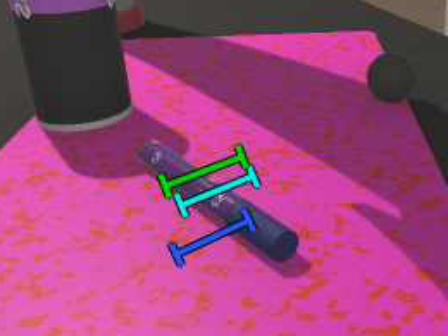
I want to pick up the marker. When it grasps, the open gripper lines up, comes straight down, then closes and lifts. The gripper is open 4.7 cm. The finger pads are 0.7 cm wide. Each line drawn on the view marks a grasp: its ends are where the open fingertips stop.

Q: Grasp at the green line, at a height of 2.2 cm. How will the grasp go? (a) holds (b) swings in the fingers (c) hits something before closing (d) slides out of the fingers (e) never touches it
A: e
